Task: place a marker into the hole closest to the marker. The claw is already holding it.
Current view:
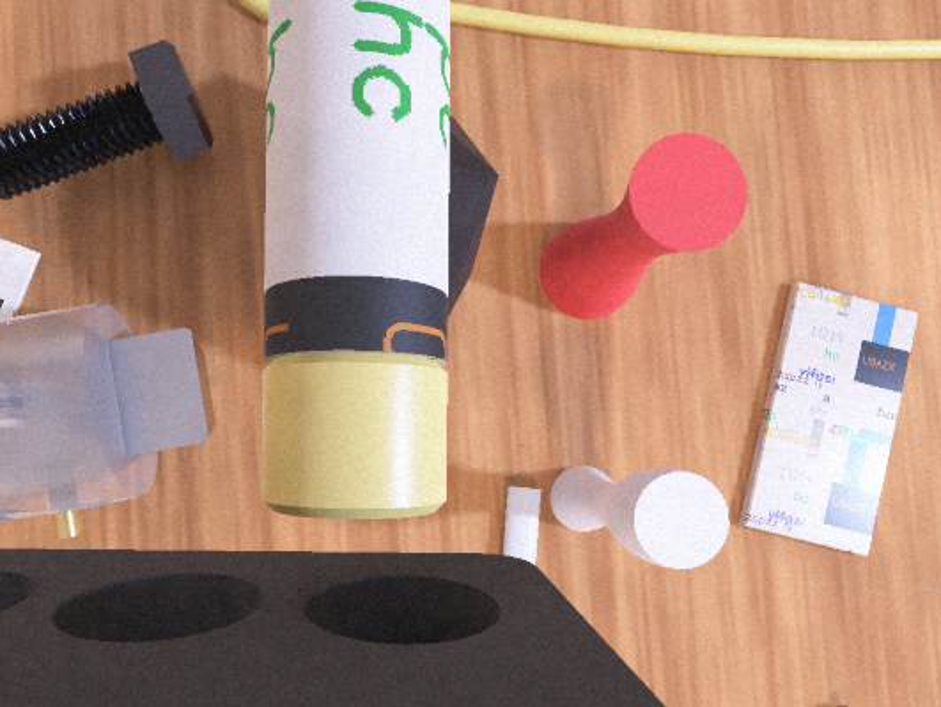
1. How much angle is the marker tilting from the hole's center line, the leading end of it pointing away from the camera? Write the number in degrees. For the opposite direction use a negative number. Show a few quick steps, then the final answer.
Leading end at (354, 508)
30 mm back along its center line: (357, 200)
If it were straight, that would be at (357, 191)
The difference has a component of 7.6 px away from the camera
At about 3.28 px/mm, that's 7.6 / 3.28 = 2.3 mm
Its tail end leans asin(2.3 / 30) = 4° that way, so its leading end points toward the camera
=> -4
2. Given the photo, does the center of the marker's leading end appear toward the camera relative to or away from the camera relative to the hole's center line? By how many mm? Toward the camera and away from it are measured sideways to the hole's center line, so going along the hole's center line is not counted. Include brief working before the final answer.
Leading end at (354, 508), hole at (401, 604)
Gap along the axis ≈ 10.3 mm
Pushed straight in, it lands at (353, 613)
Its miss has a component of 9.7 px toward the camera
Scale that way ≈ 3.54 px/mm
Offset = 9.7 / 3.54 = 2.7 mm
=> 2.7 mm toward
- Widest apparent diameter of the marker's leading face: 163 px
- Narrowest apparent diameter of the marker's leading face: 19 px
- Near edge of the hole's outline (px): (404, 644)
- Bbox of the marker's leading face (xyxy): [272, 500, 435, 519]
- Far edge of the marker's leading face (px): (357, 500)
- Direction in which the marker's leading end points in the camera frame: [-0.01, 1.00, -0.02]
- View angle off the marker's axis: 83 degrees
